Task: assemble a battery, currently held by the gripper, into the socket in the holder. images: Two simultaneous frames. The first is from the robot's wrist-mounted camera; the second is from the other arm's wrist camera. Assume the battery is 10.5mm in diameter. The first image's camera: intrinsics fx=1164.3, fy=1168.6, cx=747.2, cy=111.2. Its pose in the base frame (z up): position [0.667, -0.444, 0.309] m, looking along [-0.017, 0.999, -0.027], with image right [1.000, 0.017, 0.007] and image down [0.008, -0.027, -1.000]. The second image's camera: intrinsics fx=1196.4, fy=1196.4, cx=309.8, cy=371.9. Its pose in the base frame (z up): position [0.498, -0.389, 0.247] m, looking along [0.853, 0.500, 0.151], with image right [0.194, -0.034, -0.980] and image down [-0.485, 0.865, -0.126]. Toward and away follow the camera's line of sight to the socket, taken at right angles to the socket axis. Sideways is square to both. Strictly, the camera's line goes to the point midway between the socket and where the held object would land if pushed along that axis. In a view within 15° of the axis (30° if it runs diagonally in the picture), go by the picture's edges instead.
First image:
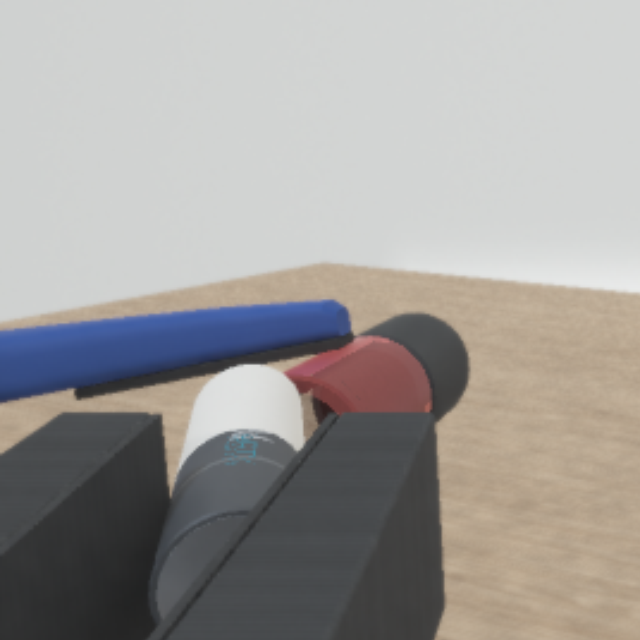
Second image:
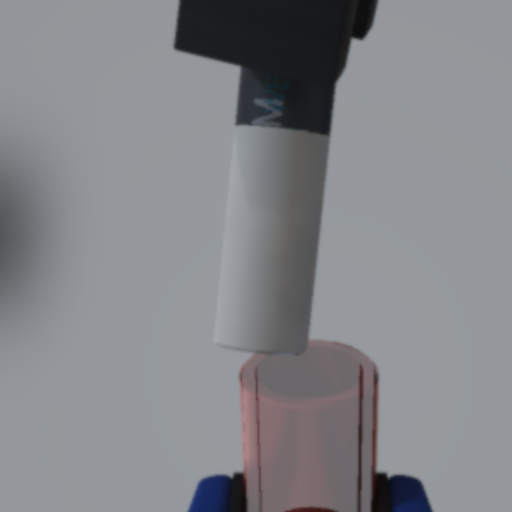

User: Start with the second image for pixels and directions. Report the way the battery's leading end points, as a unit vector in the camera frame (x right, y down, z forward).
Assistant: [-0.11, 0.99, 0.13]
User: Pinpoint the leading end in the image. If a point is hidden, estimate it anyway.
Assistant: [260, 348]
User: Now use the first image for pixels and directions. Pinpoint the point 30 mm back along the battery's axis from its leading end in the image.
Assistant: [239, 514]
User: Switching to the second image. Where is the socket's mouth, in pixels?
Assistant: [309, 370]
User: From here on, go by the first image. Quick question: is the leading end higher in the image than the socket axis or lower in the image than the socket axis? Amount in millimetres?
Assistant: higher, 5.8 mm
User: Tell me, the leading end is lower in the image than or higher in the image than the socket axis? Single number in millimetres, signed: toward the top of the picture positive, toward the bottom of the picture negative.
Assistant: 5.8
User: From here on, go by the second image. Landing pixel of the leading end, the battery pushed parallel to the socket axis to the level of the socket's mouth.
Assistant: [261, 380]
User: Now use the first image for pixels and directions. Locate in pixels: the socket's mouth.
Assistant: [292, 451]
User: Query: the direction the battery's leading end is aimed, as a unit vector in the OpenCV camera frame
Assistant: [-0.37, -0.03, 0.93]
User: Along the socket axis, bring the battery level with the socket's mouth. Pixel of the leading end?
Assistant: [264, 404]
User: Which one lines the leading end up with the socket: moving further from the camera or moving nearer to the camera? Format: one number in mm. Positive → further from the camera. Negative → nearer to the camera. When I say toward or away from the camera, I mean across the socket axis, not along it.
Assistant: 0.0
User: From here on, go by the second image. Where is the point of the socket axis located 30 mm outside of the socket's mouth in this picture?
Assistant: [307, 117]
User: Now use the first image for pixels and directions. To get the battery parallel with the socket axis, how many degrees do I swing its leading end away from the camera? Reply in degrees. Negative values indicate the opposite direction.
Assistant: -18.7
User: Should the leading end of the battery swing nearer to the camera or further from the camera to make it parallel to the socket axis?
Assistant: nearer
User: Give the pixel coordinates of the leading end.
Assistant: [247, 413]
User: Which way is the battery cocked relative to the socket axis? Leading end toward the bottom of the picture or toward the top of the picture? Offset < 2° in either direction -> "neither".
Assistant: up
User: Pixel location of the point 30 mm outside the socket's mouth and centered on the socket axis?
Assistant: [143, 552]
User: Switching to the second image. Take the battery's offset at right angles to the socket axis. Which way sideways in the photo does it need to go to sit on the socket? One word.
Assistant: right
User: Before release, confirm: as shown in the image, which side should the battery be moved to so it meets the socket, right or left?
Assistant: Right
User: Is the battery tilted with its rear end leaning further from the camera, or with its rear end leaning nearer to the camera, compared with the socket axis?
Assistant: further
